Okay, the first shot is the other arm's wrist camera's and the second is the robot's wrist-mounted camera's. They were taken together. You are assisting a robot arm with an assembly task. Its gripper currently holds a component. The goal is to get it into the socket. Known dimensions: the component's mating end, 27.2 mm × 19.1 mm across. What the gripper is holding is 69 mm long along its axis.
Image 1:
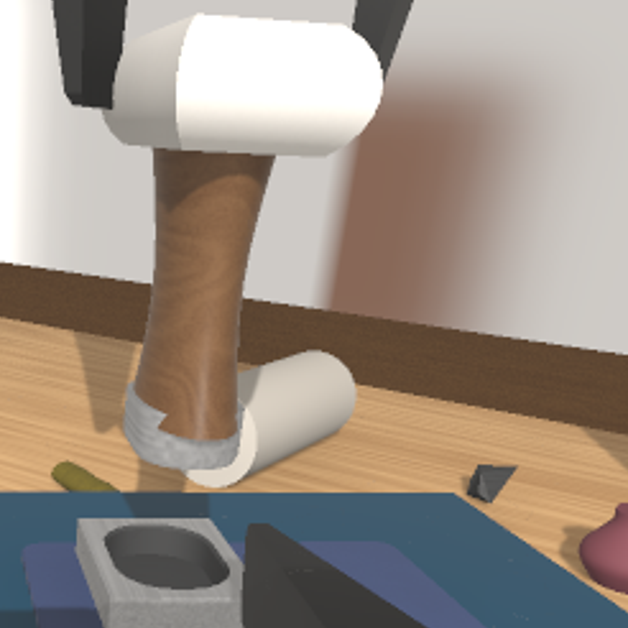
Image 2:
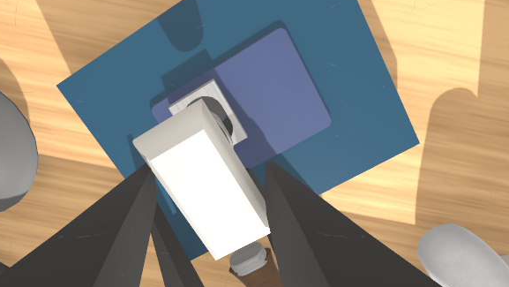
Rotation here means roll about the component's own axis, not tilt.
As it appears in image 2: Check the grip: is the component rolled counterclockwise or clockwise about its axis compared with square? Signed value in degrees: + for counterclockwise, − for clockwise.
30.8

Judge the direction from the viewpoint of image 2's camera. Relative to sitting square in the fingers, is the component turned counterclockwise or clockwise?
counterclockwise
